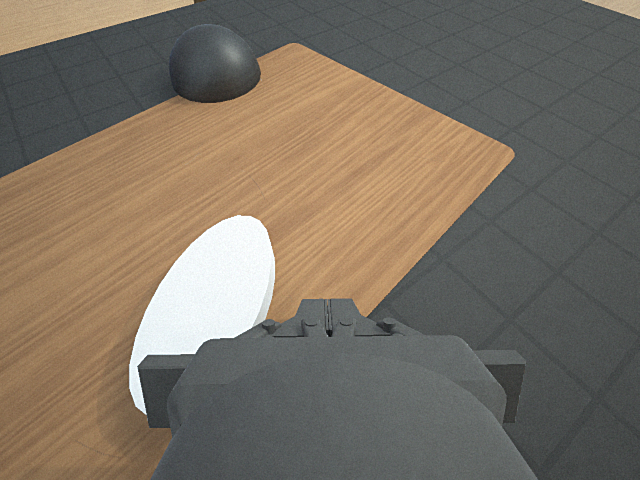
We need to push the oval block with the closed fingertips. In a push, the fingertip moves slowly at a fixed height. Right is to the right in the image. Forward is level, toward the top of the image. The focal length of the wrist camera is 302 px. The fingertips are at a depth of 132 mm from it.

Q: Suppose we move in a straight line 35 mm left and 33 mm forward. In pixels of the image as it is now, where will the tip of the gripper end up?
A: (255, 245)

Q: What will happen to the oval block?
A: It slides, and turns counterclockwise by about 30° (seen from above).

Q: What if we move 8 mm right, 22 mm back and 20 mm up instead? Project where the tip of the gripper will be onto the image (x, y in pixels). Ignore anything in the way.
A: (352, 348)

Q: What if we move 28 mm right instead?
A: (391, 309)
